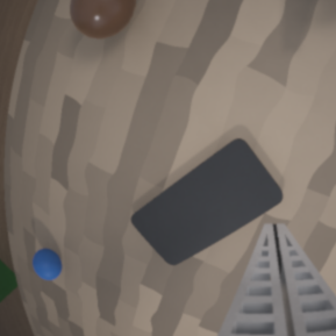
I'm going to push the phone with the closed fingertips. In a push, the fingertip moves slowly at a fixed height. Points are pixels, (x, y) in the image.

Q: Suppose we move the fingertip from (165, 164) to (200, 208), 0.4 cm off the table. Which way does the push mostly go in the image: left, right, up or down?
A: down

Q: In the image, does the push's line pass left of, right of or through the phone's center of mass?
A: Through it

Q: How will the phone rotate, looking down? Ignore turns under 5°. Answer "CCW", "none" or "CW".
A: none
